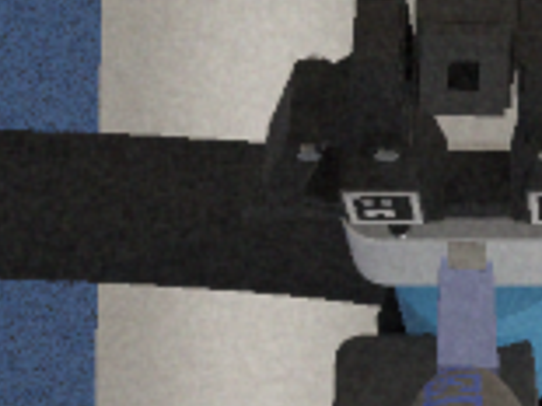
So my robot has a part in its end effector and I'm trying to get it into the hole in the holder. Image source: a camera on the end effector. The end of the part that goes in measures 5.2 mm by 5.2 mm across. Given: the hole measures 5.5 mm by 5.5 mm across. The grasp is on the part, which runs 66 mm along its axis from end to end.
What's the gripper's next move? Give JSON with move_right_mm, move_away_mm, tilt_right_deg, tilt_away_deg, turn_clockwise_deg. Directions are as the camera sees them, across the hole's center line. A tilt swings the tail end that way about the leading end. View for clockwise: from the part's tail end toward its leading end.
{"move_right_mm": 0.1, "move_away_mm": -1.5, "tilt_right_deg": 0, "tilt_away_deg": 0, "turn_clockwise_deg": -1}

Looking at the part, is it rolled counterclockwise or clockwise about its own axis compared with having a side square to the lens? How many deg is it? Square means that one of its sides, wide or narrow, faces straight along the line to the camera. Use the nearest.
Can't tell exactly from this view: somewhere between 26 degrees clockwise and 4 degrees counterclockwise. A closer look or another angle would help.
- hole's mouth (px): (463,76)
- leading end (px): (465,257)
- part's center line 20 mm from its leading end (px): (466,333)
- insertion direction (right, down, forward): [0.00, -0.34, 0.94]
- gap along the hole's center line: 61.8 mm
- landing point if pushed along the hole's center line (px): (463,83)
